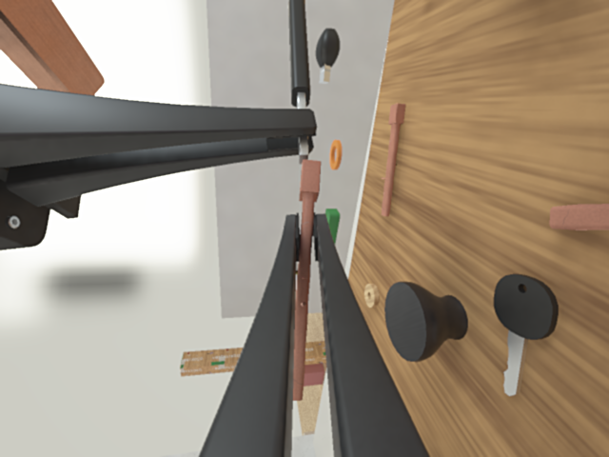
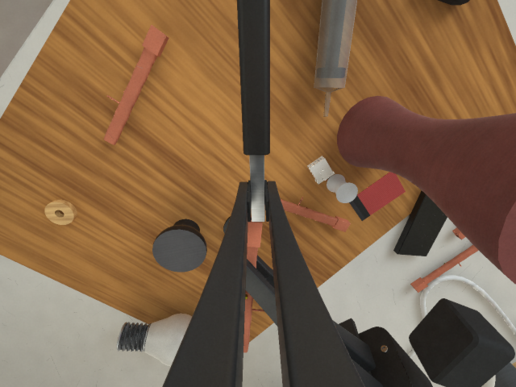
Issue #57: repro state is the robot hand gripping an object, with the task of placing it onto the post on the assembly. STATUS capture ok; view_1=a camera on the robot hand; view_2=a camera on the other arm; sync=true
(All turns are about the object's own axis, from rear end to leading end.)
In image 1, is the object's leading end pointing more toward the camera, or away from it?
Away
